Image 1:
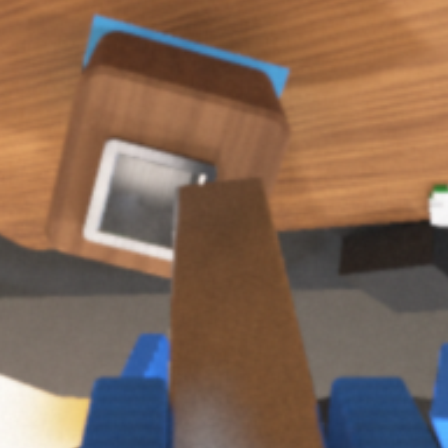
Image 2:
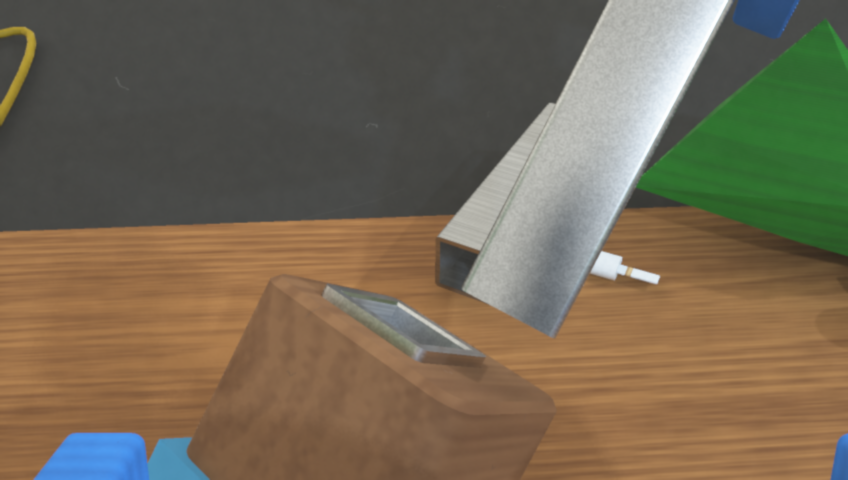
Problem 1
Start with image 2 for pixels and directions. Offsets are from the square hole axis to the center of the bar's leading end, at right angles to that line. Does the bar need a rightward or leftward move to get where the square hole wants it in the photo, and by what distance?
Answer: Leftward, 17.2 mm

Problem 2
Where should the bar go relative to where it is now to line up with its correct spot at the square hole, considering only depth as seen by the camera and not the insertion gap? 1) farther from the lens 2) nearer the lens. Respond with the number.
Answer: 1

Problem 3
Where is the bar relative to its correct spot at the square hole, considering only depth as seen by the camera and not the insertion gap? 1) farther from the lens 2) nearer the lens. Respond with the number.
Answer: 2

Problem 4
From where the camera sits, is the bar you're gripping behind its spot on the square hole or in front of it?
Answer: In front
